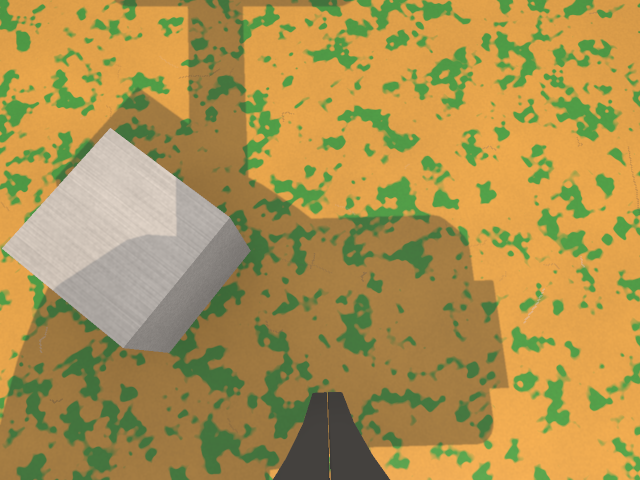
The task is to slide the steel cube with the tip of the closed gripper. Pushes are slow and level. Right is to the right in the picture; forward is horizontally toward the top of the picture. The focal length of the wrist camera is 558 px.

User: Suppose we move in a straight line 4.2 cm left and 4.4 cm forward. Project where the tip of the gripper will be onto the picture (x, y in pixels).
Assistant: [159, 220]

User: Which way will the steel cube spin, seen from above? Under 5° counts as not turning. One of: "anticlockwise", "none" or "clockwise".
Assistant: anticlockwise

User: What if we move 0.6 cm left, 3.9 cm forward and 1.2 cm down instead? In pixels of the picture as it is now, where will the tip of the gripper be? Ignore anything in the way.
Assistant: [305, 250]

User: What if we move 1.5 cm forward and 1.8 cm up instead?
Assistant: [327, 334]
